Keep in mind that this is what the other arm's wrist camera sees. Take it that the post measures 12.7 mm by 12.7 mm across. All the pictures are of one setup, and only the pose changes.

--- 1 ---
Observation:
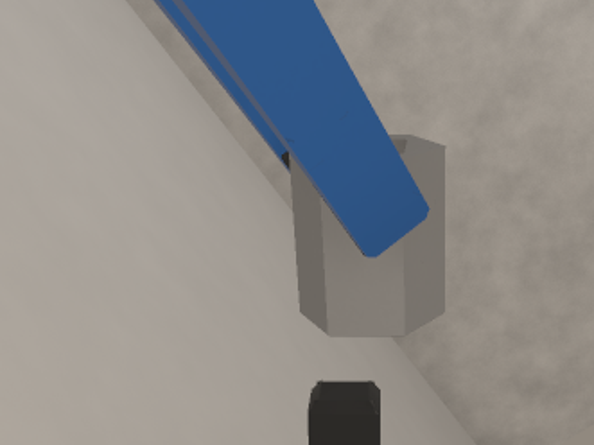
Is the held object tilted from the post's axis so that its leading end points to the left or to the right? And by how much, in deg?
right, 2°

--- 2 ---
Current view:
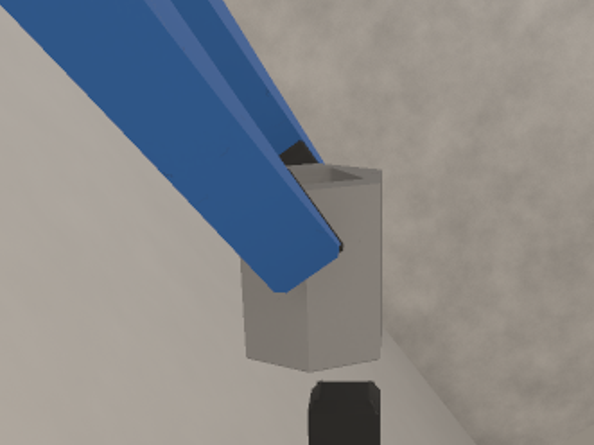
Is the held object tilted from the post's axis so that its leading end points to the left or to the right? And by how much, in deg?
0°

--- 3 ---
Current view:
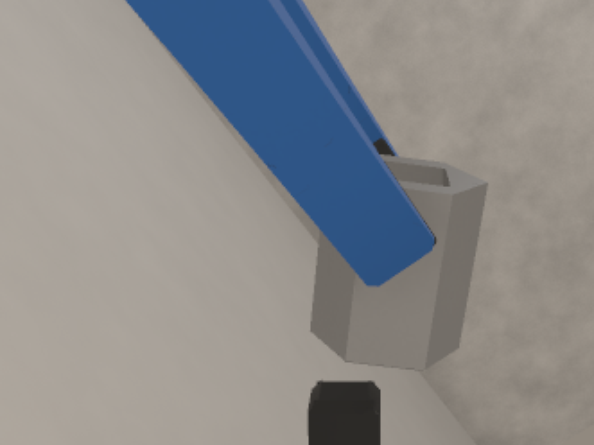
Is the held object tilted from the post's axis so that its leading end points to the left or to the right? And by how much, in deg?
left, 7°

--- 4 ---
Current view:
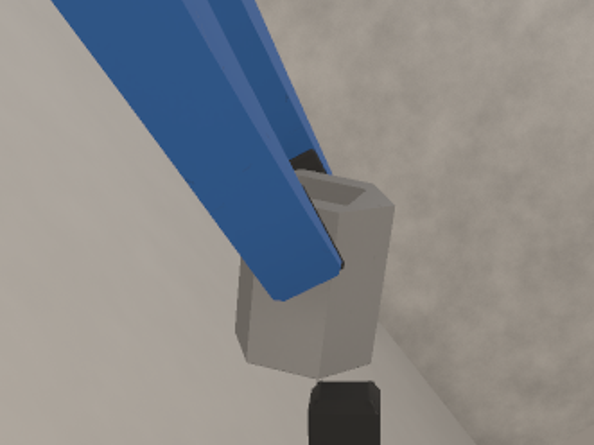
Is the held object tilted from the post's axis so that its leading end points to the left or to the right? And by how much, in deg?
left, 8°

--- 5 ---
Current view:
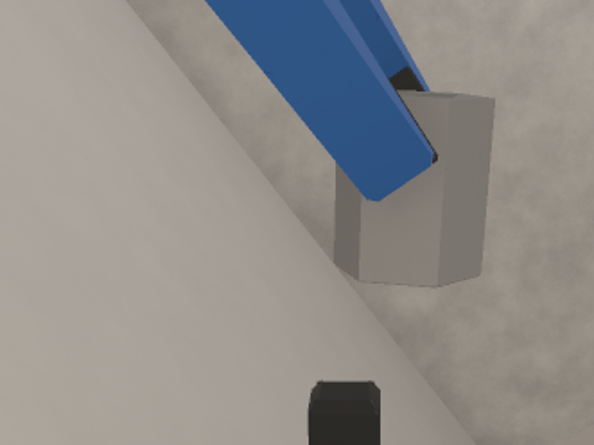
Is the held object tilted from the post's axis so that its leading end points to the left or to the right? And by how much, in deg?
left, 2°

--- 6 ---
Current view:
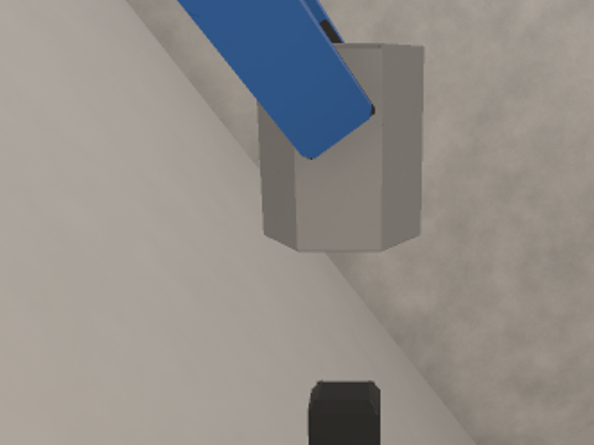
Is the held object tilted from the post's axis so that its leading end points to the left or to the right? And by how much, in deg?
0°

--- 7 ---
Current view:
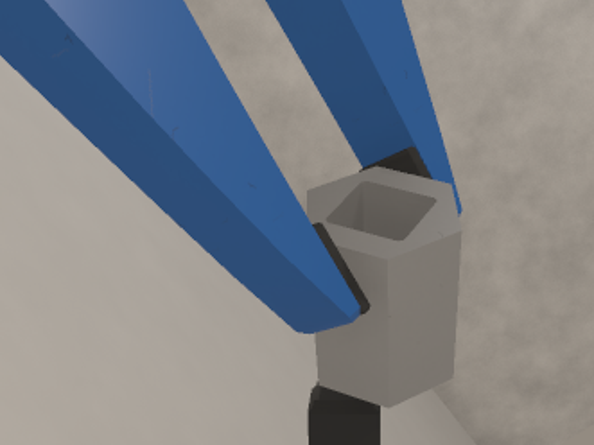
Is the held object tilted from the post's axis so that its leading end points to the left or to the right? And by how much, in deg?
right, 1°
